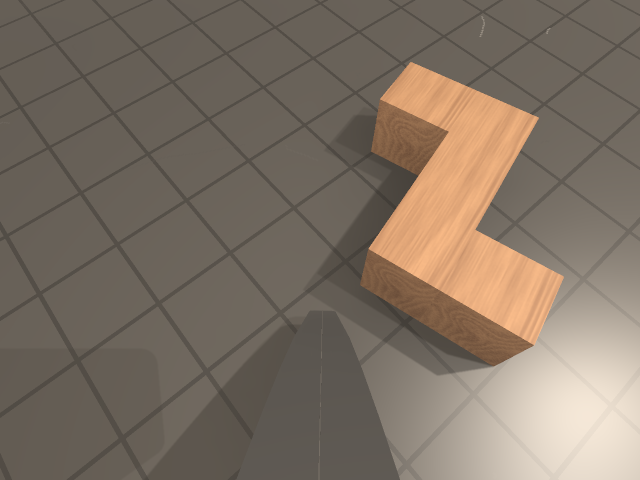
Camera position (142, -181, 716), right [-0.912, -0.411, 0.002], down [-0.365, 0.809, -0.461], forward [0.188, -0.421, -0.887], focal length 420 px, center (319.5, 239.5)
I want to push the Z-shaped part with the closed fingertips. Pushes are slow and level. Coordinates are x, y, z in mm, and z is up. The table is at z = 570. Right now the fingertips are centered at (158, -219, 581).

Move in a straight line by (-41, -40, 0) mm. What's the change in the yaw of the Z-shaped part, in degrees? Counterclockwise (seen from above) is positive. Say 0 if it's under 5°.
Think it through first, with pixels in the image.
The push goes from (322, 316) to (474, 262).
In the image, it goes mostly right.
The center of mass is at (448, 201). Projected to the push's height, it's at (445, 207).
The push's line passes below the center of mass.
Pushing right, below the center of mass, turns it counterclockwise.
Answer: 24

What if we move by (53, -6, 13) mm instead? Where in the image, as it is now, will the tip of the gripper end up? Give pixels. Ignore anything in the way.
(183, 225)
